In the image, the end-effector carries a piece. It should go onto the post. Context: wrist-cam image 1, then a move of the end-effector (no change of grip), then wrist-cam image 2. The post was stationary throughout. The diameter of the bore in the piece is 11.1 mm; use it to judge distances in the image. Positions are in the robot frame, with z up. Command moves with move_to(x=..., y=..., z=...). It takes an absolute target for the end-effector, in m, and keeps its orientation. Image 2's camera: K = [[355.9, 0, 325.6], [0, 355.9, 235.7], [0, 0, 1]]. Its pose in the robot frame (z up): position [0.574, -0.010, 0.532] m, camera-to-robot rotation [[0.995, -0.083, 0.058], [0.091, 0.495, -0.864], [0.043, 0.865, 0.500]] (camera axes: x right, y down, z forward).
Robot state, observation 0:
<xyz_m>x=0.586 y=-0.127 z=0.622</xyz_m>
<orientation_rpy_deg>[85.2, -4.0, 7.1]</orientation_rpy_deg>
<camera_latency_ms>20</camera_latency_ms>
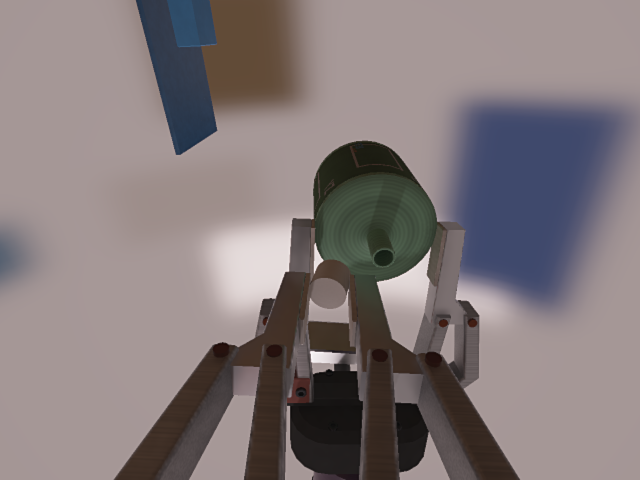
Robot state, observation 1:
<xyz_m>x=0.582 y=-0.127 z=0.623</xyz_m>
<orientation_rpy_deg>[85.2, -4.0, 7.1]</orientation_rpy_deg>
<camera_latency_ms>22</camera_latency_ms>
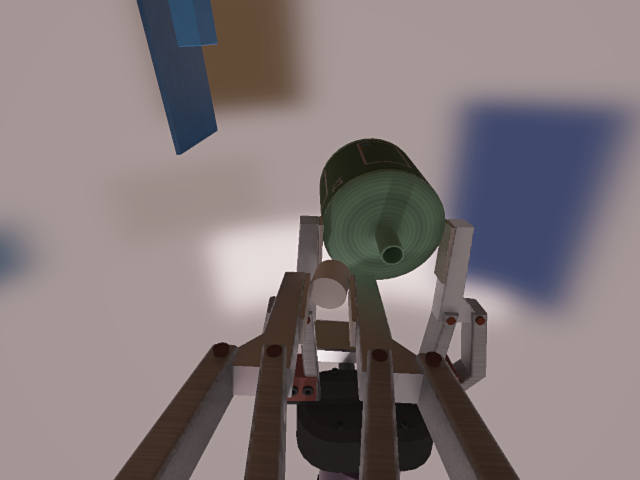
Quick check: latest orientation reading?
[85.2, -4.0, 7.1]
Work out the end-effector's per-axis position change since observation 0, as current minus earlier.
x=-0.004 y=0.000 z=0.001
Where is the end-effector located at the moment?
x=0.582 y=-0.127 z=0.623
